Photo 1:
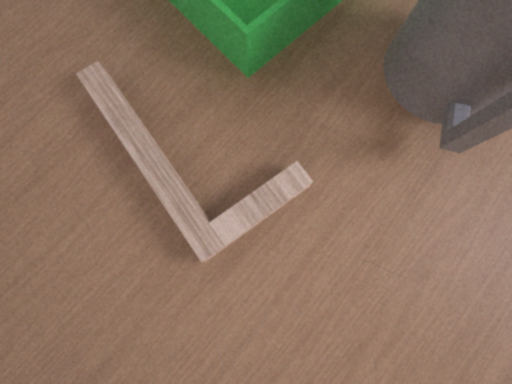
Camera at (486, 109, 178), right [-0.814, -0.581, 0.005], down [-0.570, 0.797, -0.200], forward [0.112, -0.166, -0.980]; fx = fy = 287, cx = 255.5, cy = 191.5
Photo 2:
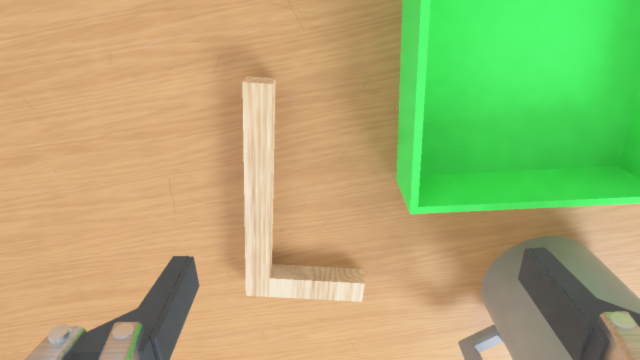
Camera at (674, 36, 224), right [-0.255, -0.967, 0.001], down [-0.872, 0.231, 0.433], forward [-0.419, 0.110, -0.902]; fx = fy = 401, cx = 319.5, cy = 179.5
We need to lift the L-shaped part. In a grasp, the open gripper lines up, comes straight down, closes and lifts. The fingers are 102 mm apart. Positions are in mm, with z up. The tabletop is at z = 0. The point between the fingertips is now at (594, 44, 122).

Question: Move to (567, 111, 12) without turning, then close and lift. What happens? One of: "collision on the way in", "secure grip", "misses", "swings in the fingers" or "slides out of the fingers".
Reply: secure grip
